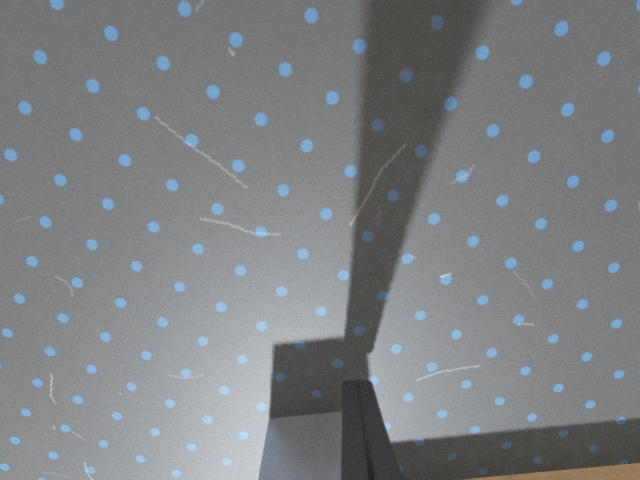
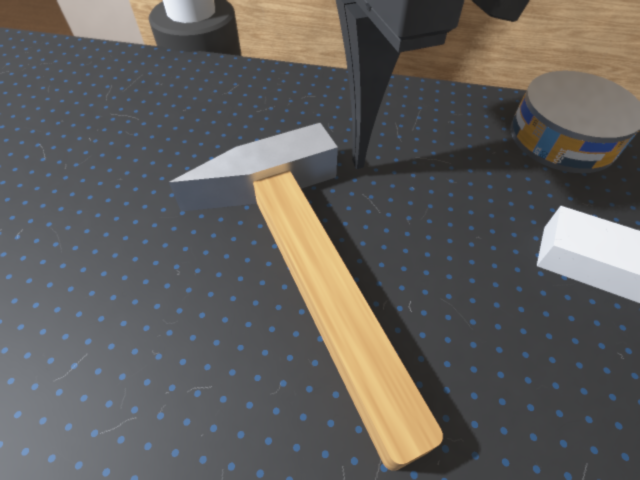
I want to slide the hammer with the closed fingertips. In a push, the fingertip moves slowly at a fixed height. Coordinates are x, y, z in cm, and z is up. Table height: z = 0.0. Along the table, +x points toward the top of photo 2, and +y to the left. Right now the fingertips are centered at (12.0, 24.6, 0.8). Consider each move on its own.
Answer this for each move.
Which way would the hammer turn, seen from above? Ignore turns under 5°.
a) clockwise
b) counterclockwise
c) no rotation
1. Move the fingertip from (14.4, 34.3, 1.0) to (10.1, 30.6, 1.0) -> c
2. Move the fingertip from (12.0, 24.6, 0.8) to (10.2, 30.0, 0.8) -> c
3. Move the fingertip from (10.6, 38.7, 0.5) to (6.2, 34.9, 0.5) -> b
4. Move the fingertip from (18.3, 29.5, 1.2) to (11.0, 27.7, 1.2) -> a
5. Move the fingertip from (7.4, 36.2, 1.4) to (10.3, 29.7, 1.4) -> c
